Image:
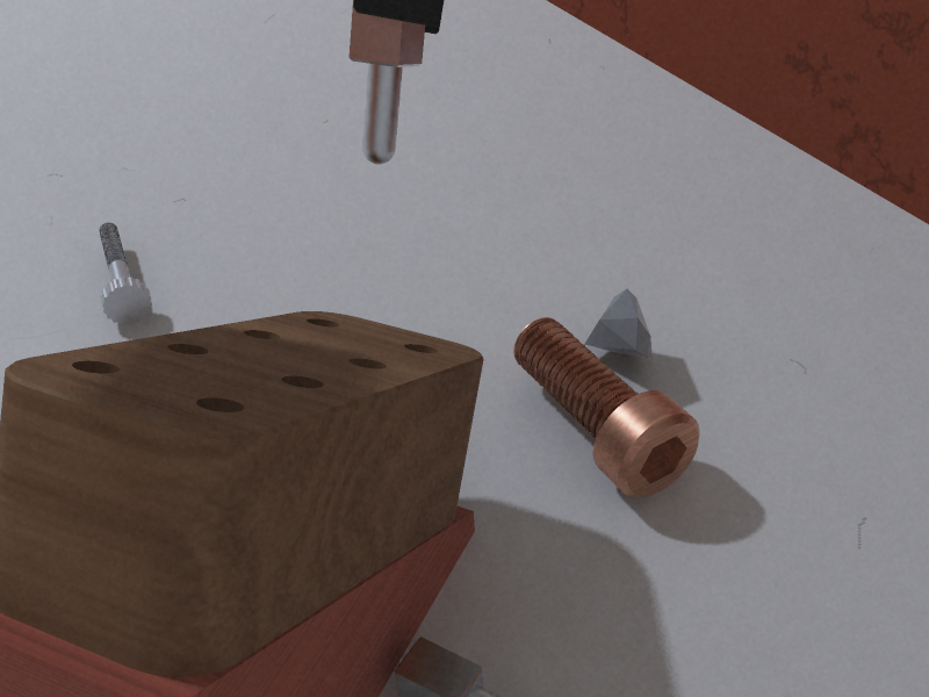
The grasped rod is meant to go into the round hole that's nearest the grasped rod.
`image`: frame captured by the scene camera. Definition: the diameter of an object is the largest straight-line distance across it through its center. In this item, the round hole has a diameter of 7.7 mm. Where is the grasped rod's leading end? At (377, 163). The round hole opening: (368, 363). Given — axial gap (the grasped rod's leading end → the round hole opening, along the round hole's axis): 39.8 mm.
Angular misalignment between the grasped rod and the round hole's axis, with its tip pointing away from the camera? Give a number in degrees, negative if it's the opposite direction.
6
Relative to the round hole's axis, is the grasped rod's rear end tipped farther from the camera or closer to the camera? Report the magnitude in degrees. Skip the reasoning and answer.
Closer, 6°
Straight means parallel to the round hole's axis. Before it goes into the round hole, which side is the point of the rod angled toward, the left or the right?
It's angled toward the right.
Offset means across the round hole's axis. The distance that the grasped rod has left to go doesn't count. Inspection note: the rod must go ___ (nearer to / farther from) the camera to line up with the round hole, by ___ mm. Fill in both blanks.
Farther from, 7 mm
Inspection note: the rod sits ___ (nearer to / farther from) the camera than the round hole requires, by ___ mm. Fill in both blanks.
Nearer to, 7 mm
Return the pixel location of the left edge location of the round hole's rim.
(349, 360)
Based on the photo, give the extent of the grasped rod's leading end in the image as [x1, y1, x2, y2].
[369, 162, 385, 165]
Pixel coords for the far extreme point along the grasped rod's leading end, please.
(377, 162)
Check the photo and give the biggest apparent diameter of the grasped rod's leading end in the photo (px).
15 px
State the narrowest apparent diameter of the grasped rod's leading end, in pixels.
2 px
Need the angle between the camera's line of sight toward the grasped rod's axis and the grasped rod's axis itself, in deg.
81°
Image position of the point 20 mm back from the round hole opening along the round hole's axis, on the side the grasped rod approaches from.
(383, 265)
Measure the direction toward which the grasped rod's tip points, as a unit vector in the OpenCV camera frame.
[-0.11, 0.95, 0.31]
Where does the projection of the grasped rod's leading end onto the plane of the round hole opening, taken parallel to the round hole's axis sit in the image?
(345, 368)
